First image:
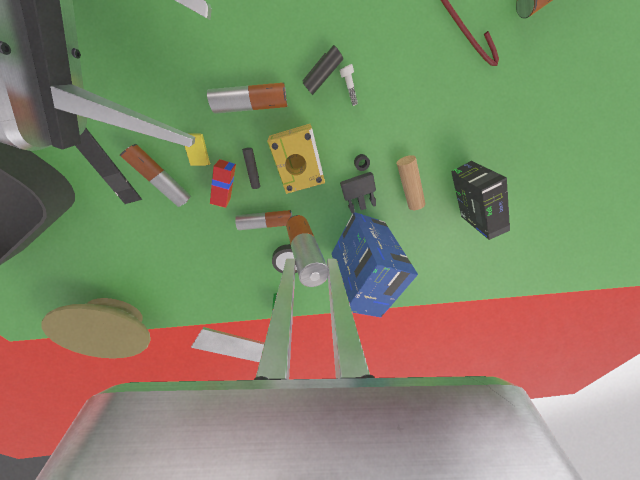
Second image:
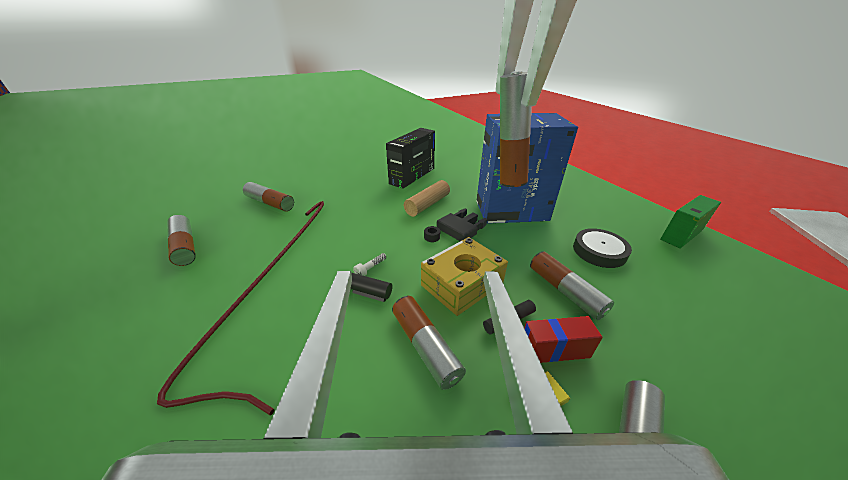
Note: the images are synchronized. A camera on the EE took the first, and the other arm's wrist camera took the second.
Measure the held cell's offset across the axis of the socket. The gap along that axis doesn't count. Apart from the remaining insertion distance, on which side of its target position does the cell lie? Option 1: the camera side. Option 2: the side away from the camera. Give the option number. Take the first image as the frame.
2
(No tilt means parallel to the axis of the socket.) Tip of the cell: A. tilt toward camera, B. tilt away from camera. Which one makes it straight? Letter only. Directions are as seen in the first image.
A
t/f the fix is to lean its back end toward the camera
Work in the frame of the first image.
false
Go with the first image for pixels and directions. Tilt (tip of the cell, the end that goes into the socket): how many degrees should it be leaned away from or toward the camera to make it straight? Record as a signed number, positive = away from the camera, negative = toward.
-4°
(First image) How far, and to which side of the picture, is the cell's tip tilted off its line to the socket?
8° to the left
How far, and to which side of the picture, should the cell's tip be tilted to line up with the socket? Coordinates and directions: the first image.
8° to the right
